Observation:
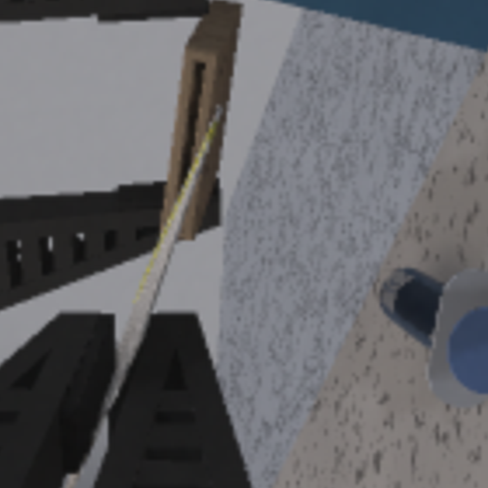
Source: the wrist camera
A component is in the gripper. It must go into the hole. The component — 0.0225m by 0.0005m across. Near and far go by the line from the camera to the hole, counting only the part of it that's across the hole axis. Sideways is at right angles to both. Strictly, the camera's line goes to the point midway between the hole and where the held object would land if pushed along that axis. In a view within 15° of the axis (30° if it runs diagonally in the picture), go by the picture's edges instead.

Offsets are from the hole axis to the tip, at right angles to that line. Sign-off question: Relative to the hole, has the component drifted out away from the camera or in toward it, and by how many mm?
Out away from the camera, 0.8 mm
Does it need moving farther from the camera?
No.
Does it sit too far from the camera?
Yes.
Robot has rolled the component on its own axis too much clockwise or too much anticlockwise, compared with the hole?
clockwise
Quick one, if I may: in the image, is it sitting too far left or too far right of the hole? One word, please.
right
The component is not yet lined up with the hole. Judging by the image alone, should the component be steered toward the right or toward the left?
Toward the left
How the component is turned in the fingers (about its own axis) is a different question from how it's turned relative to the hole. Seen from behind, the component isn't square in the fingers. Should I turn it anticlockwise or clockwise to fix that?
anticlockwise
